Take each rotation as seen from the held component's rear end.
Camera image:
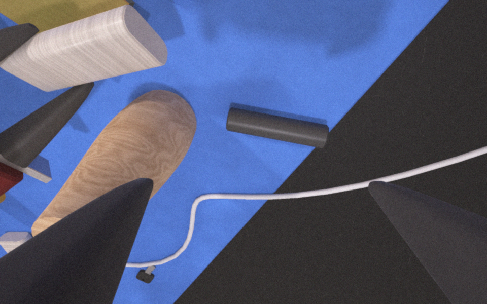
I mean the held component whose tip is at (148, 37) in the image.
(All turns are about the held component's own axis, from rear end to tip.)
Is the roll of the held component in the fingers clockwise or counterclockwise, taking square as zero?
clockwise
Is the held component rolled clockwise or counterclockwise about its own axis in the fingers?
clockwise
